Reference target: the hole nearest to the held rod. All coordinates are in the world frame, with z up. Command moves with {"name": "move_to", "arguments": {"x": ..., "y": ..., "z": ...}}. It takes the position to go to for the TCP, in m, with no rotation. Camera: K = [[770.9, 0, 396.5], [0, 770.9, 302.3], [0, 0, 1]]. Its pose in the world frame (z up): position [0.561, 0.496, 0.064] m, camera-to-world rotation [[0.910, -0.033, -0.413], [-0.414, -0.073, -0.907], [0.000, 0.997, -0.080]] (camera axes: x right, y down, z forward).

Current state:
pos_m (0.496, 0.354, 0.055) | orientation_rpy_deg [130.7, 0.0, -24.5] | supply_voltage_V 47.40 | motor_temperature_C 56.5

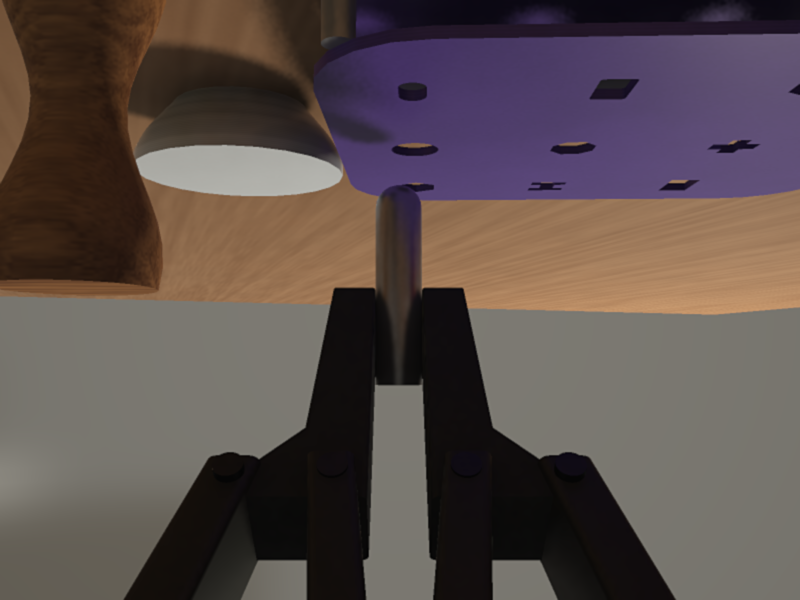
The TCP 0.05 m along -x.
{"name": "move_to", "arguments": {"x": 0.446, "y": 0.354, "z": 0.055}}
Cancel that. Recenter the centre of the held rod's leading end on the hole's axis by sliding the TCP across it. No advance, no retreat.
{"name": "move_to", "arguments": {"x": 0.499, "y": 0.353, "z": 0.055}}
